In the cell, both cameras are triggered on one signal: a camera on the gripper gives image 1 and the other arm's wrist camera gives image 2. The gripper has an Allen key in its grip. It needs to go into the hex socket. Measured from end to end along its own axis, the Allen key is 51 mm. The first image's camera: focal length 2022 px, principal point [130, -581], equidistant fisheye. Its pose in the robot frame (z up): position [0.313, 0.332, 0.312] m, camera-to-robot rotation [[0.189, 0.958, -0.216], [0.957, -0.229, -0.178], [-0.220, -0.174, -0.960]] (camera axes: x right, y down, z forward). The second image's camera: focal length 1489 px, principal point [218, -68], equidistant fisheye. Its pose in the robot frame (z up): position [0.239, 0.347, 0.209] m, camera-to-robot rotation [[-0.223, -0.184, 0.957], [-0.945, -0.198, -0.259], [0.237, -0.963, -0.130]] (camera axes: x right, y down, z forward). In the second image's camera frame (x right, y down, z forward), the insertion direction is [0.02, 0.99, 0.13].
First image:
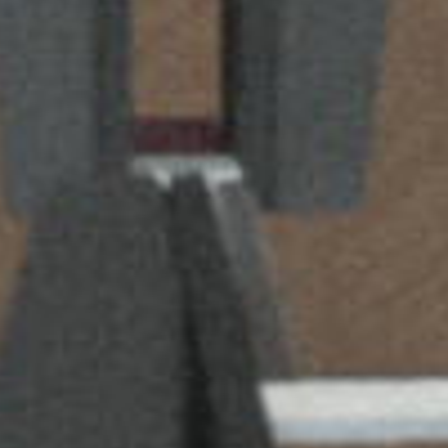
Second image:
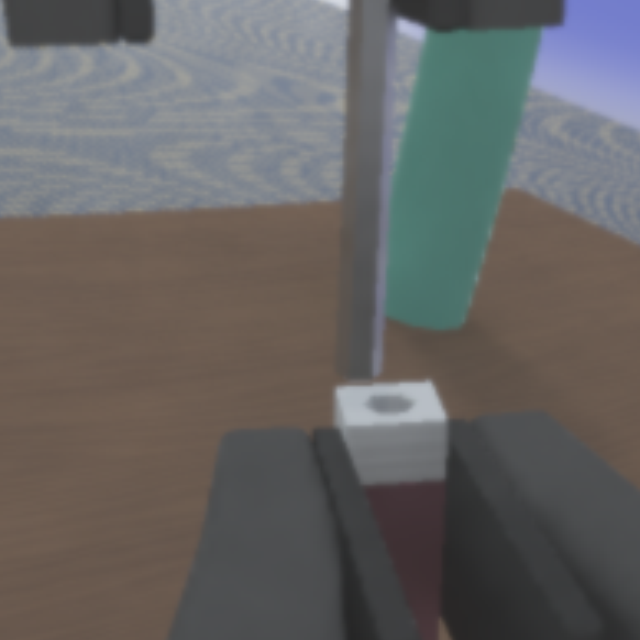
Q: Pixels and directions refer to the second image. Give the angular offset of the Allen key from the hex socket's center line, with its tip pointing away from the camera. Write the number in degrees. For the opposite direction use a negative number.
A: -0.4

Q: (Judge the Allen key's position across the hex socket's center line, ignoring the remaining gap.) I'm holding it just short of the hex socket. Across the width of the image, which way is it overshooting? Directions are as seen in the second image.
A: To the left.

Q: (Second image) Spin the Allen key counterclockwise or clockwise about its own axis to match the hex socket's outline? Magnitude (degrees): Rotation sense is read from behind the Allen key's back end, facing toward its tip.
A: Counterclockwise, 1.3°

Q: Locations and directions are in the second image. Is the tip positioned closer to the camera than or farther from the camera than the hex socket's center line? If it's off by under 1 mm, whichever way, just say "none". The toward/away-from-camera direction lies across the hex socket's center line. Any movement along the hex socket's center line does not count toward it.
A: Closer

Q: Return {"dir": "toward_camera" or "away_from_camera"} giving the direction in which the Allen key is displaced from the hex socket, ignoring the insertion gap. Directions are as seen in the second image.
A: {"dir": "toward_camera"}
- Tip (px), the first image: [229, 200]
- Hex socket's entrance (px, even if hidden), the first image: [186, 218]
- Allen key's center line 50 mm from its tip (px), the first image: [278, 413]
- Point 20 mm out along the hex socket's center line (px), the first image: [207, 284]
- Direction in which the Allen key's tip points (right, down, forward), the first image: [0.00, 0.16, 0.99]
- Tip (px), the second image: [357, 374]
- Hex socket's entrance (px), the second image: [390, 403]
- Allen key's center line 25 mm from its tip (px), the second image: [370, 65]
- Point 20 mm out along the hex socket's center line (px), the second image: [392, 169]
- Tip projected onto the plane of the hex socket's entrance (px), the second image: [357, 417]
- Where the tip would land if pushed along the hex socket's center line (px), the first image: [225, 189]

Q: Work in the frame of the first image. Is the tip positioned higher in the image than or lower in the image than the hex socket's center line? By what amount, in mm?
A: Higher, 2.2 mm

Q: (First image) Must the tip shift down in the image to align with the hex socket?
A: Yes
